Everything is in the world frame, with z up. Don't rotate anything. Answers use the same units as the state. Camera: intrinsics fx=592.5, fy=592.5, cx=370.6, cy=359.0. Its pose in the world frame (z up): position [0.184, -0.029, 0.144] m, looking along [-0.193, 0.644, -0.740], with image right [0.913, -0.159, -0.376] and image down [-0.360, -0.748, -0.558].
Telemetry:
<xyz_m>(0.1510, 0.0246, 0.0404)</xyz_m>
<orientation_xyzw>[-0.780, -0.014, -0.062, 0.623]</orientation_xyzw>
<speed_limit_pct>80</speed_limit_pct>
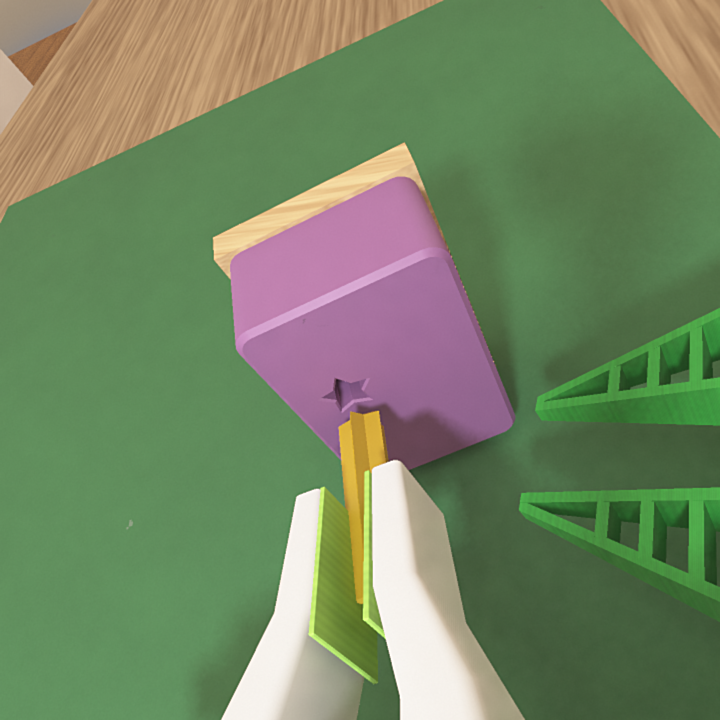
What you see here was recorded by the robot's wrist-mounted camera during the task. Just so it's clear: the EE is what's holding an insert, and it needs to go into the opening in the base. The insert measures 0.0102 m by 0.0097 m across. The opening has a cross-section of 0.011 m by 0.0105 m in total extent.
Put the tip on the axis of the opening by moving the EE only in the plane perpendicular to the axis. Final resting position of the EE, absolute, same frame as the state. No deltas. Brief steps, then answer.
Now at (0.1510, 0.0246, 0.0404)
Move by (-0.0001, 0.0000, 0.0060)
x: 0.1510 - 0.0001 = 0.1509
y: 0.0246 + 0.0000 = 0.0246
z: 0.0404 + 0.0060 = 0.0464
Answer: (0.1509, 0.0246, 0.0464)
